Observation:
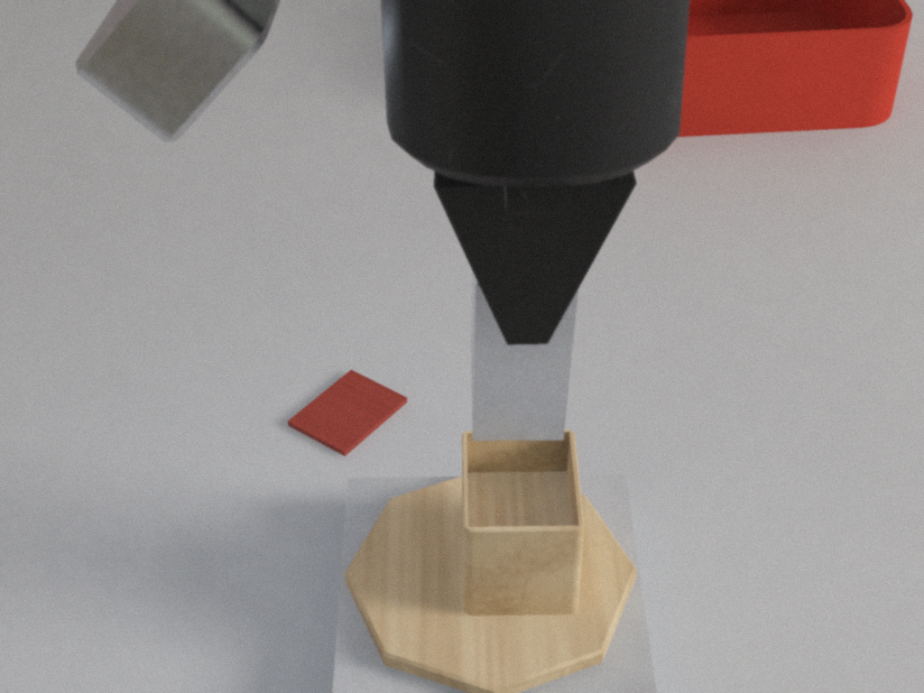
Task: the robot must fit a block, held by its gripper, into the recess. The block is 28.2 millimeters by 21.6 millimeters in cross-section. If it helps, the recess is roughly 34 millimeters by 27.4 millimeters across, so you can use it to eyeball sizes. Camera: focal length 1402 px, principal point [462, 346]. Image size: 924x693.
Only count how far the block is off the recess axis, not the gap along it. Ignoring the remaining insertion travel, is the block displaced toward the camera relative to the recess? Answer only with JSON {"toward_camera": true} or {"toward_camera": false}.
{"toward_camera": false}
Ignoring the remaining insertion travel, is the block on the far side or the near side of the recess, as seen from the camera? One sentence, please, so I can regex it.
It is on the far side.
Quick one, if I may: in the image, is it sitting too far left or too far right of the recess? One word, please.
left
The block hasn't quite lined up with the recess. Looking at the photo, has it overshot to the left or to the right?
It has overshot to the left.
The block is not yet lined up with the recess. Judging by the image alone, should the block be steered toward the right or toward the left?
Toward the right
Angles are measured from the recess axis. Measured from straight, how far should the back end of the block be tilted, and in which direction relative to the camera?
9°, away from the camera
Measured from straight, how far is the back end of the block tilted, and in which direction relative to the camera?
9°, toward the camera
